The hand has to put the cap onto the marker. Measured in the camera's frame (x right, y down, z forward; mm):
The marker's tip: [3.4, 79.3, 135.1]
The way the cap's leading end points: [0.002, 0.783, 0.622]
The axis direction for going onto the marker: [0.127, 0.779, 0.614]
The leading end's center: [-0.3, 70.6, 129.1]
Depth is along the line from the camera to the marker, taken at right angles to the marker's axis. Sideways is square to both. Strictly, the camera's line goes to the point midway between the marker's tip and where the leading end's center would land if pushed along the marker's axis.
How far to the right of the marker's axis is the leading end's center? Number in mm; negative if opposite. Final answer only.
-2

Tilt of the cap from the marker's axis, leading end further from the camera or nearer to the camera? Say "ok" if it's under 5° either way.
ok

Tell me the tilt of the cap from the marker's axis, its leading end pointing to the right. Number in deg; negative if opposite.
-7

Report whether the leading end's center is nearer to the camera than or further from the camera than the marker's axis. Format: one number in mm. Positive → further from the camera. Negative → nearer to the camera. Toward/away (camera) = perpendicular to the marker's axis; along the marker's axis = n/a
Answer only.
1
